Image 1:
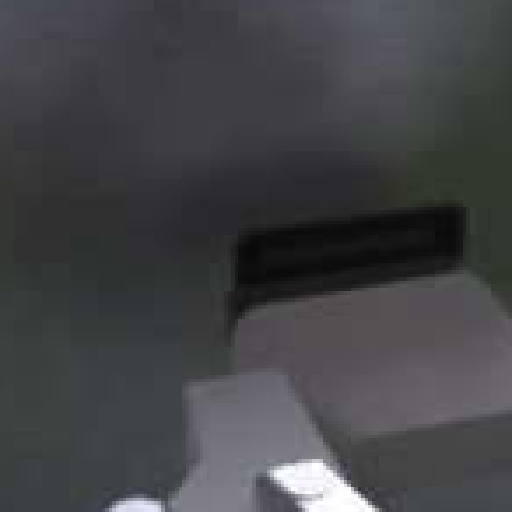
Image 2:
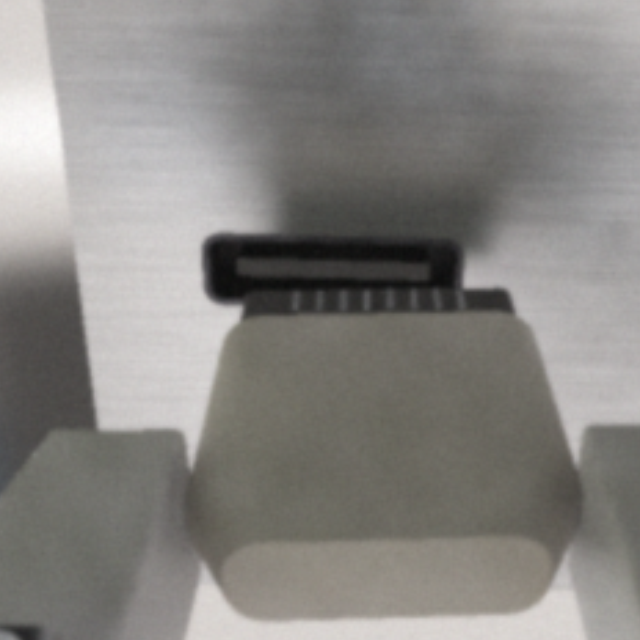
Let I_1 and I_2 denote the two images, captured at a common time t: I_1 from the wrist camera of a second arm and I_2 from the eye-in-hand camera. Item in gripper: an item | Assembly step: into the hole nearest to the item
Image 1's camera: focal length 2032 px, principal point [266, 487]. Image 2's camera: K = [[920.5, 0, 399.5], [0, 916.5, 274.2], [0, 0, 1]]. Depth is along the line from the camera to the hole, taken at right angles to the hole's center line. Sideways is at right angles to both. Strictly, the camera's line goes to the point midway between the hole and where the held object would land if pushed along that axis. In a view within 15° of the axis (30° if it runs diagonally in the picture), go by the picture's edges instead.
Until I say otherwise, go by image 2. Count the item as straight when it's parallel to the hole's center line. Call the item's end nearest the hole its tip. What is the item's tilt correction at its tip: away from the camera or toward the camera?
The tip needs 2° away from the camera.
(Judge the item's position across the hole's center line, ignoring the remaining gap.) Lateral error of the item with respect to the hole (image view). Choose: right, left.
Right
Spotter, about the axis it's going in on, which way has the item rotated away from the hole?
Counterclockwise
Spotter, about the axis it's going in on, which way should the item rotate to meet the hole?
Clockwise
